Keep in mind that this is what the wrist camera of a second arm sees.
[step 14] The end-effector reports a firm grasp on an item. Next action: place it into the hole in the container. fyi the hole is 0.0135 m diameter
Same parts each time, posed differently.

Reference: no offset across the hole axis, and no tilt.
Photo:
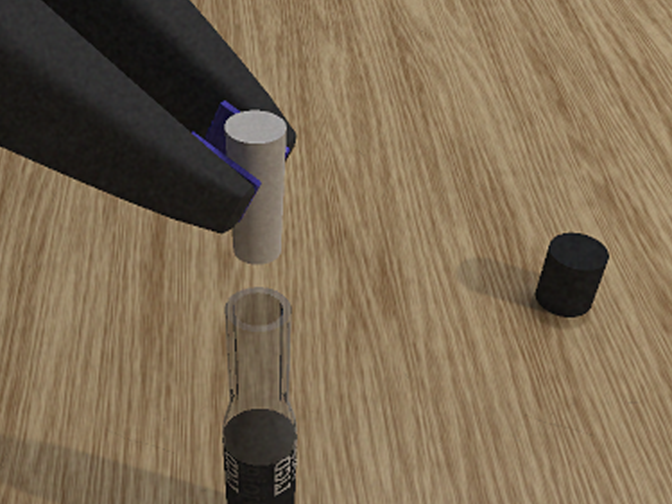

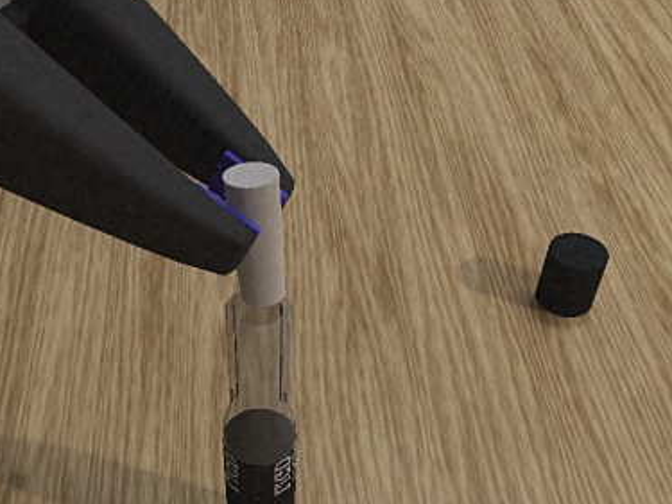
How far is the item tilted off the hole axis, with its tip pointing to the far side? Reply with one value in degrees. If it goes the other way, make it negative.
-8
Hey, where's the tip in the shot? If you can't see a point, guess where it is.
(263,294)
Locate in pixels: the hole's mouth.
(258,309)
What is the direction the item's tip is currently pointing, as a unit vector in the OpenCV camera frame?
[0.04, 0.76, 0.65]

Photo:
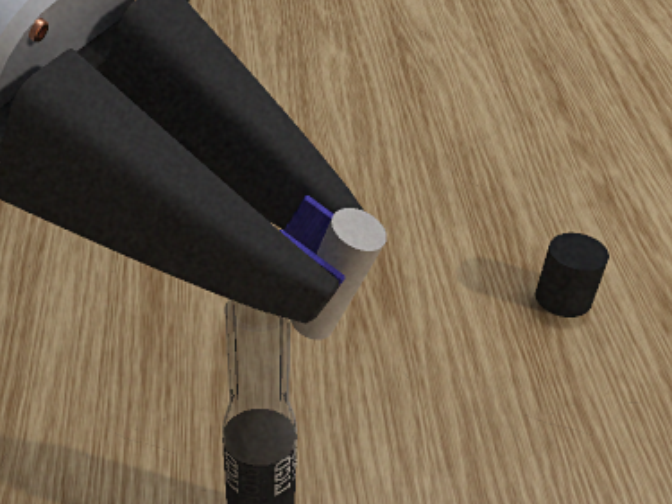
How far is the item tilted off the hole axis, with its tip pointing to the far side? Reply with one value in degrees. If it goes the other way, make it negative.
6
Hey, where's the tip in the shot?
(312,321)
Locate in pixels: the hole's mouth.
(258,309)
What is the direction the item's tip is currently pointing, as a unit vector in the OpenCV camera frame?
[-0.34, 0.56, 0.76]

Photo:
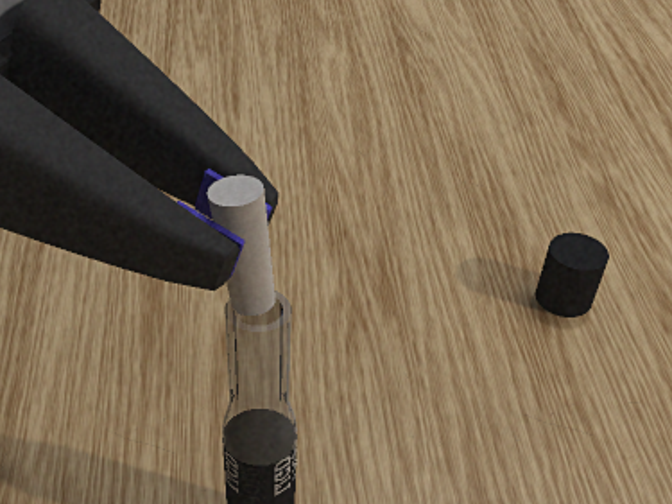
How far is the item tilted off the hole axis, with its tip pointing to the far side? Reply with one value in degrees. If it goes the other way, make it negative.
-3
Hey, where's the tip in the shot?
(253,301)
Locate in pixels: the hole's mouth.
(258,309)
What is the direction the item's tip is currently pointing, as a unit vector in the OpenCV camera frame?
[0.06, 0.69, 0.72]

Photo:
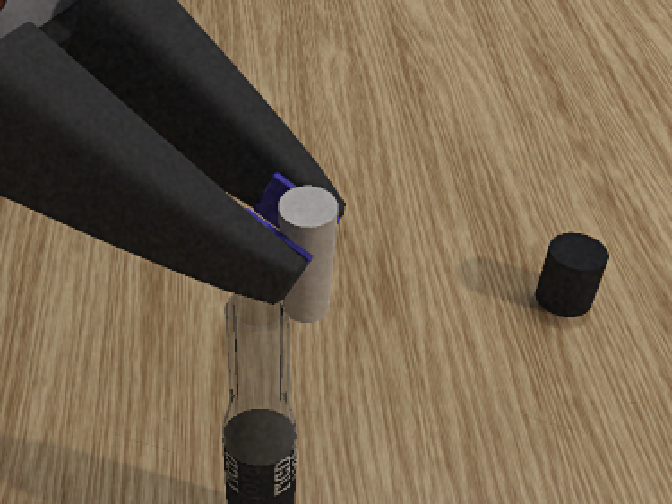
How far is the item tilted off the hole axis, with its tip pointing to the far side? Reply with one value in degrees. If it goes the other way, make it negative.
7
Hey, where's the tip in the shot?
(306,305)
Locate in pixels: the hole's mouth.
(258,309)
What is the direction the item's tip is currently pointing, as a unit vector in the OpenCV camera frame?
[-0.04, 0.57, 0.82]

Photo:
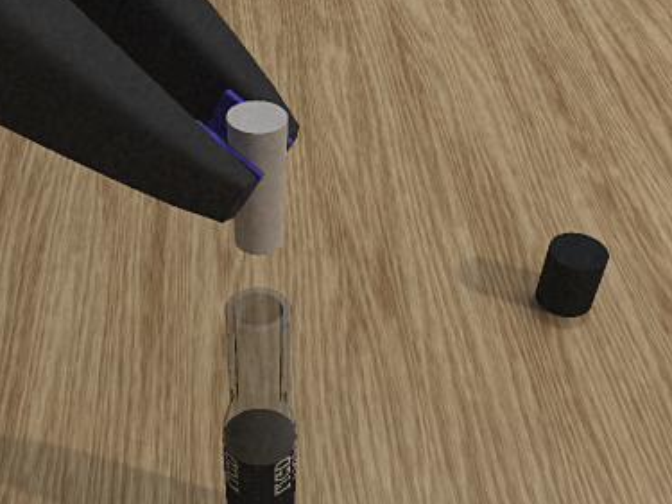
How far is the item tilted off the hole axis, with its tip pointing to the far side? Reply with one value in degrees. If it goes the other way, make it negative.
0
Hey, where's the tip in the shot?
(258,240)
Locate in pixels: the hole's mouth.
(258,309)
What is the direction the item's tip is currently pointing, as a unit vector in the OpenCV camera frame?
[-0.05, 0.66, 0.75]

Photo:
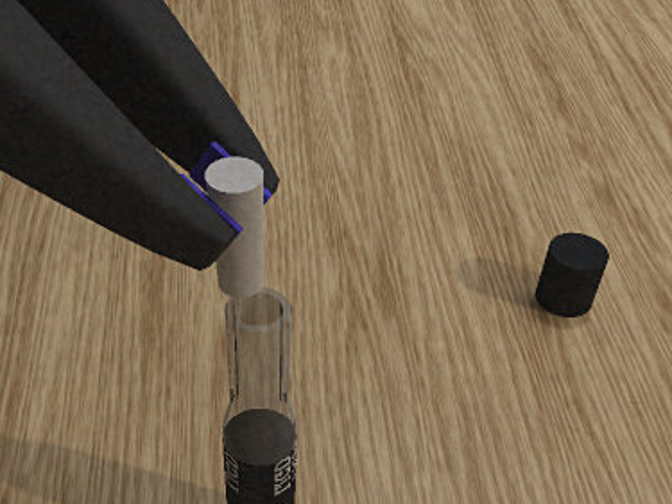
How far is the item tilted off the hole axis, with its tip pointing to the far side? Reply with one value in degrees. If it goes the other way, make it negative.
3
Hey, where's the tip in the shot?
(240,282)
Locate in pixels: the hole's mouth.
(258,309)
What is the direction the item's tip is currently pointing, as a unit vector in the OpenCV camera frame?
[-0.04, 0.62, 0.78]
